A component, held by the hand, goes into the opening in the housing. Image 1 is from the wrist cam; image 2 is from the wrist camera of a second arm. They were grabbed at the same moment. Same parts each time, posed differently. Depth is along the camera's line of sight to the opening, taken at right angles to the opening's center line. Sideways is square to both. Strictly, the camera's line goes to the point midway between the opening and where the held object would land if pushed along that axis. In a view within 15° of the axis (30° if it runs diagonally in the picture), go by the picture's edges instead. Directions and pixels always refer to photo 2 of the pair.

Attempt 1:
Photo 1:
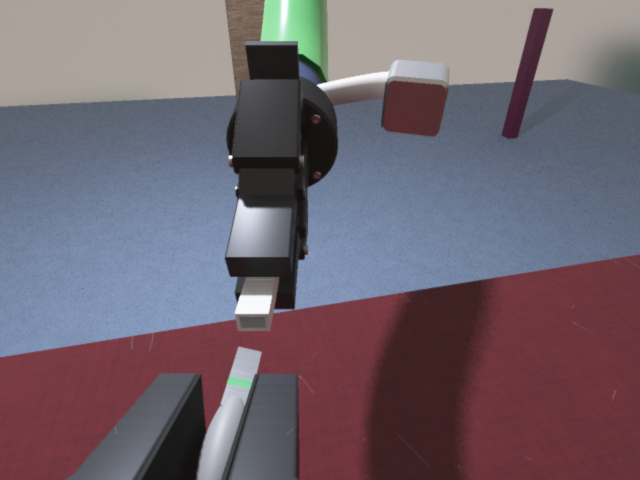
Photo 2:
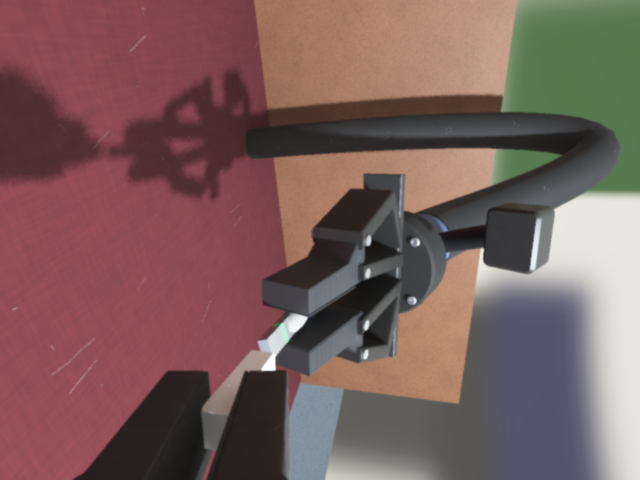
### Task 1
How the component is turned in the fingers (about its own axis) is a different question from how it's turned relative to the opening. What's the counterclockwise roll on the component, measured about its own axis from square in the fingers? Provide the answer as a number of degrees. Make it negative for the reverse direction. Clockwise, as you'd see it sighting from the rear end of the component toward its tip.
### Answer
-17
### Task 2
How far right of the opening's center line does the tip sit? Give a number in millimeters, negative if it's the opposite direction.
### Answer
-3
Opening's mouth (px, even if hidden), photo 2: (263, 366)
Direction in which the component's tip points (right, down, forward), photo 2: [-0.28, 0.20, -0.94]

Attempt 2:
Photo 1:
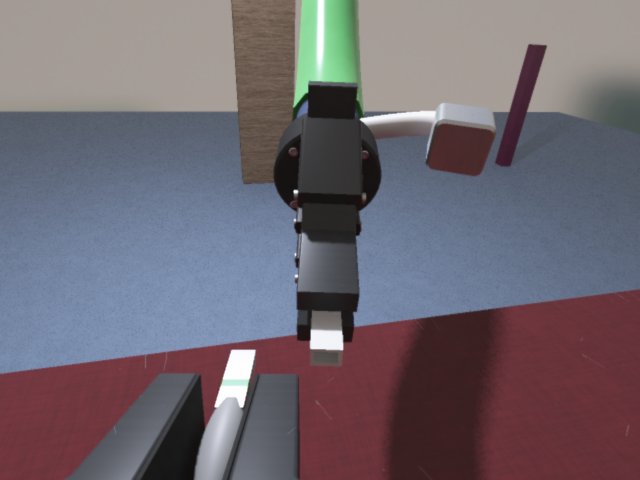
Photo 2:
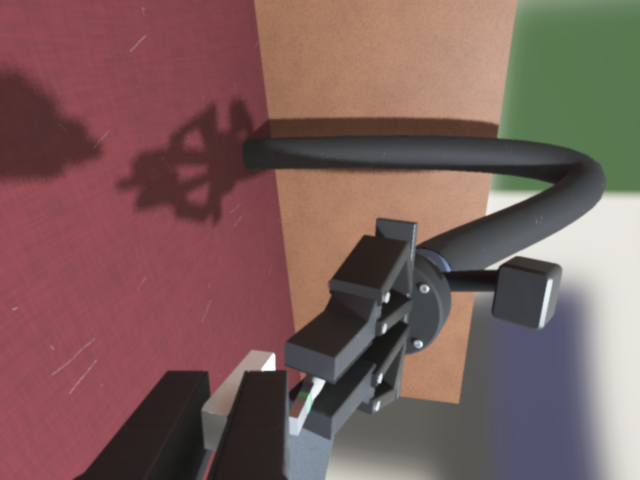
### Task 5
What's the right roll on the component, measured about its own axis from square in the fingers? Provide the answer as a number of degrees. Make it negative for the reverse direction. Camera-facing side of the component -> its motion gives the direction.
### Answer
0
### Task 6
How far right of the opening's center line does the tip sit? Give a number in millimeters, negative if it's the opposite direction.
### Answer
18
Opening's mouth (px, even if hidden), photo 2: (263, 366)
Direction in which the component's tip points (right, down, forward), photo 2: [-0.26, 0.23, -0.94]
